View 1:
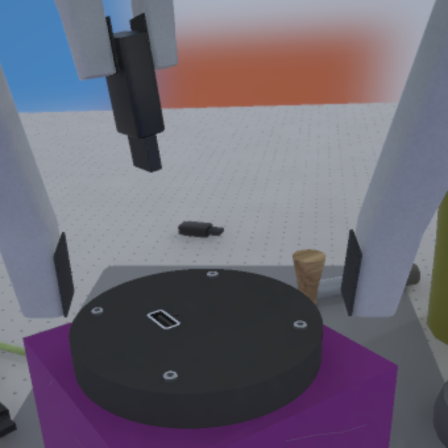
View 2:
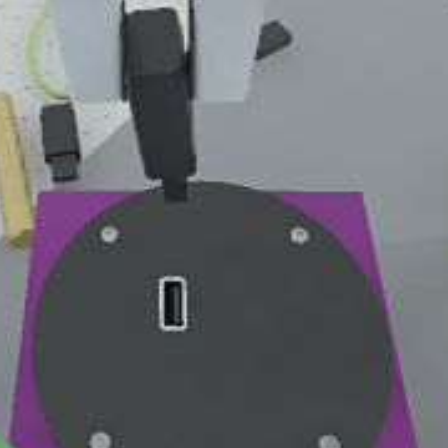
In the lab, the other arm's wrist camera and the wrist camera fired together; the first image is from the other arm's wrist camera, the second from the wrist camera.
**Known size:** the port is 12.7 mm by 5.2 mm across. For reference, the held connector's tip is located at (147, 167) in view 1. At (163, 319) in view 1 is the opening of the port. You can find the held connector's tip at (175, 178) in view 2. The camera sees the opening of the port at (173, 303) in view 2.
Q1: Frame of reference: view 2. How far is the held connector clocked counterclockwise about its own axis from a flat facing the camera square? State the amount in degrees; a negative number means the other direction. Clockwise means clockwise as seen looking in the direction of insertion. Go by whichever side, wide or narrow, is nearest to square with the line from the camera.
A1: -6

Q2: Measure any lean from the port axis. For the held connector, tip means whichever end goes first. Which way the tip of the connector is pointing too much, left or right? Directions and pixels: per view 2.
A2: It points too much to the right.

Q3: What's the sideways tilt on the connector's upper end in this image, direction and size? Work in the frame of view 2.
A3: Left, 6°

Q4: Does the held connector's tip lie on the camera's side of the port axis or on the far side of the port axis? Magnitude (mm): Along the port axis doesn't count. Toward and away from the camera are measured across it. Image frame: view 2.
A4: 1.7 mm to the far side

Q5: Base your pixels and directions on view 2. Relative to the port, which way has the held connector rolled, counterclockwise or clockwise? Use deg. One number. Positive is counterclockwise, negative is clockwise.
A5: 1
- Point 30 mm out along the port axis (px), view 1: (156, 243)
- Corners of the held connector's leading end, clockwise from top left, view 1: (133, 166), (144, 162), (162, 169), (150, 173)
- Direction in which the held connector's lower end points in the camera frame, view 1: [0.16, 0.86, 0.48]
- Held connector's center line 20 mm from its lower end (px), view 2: (165, 118)
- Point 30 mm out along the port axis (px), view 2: (174, 247)
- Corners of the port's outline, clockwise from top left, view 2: (163, 280), (182, 280), (183, 326), (163, 326)
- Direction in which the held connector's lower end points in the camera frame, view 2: [0.15, 0.66, 0.73]
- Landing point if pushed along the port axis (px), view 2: (172, 296)
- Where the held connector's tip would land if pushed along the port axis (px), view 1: (160, 317)
